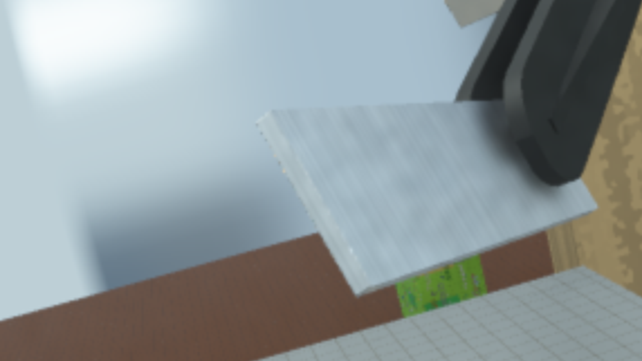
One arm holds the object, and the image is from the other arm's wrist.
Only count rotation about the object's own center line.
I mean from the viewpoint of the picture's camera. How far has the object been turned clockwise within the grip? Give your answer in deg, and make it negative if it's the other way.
-14

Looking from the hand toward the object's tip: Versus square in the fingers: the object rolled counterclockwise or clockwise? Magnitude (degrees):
Clockwise, 14 deg

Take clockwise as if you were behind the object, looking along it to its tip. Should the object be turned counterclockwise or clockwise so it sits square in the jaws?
Counterclockwise
